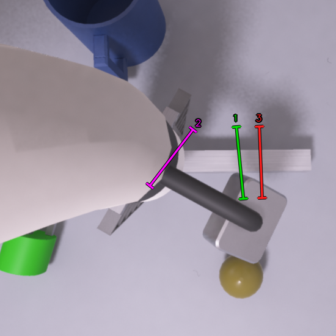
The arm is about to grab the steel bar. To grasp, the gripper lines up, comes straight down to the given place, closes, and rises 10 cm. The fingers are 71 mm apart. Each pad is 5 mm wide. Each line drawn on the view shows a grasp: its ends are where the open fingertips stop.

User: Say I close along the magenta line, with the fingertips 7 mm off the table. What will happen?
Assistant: It slips out as the fingers close.
